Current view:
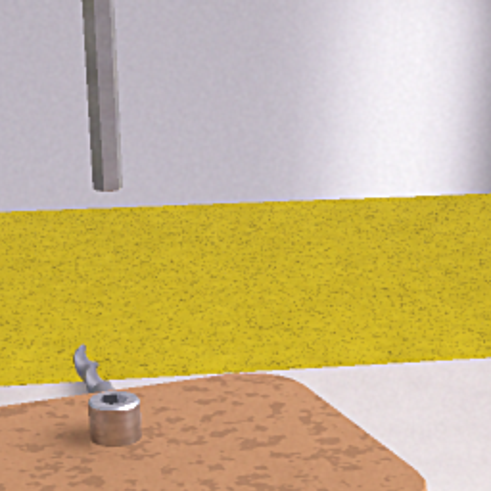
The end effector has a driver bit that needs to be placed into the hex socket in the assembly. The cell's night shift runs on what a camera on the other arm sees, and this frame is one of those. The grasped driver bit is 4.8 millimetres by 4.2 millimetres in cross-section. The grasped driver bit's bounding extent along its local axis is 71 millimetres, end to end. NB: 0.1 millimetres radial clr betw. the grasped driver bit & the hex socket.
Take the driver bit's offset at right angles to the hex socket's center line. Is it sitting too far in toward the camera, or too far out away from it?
Too far out away from it
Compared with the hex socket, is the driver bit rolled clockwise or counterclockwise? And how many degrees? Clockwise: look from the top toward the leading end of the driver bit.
Can't tell exactly from this view: probably between 23° clockwise and 7° counterclockwise. A closer look or another angle would help.
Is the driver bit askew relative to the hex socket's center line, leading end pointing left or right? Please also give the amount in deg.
0°
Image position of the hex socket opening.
[113, 399]
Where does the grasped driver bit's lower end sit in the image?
[107, 189]
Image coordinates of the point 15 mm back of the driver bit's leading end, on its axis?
[102, 86]
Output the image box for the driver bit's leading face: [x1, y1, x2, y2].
[93, 186, 122, 192]
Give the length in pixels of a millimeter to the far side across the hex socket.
2.1
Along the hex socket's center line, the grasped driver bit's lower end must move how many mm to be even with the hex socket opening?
33.0 mm
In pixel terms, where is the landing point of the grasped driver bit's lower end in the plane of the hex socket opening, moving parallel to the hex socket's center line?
[119, 389]
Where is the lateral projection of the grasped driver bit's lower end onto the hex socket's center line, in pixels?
[101, 195]
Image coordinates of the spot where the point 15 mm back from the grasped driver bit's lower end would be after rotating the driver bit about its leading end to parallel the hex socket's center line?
[102, 86]
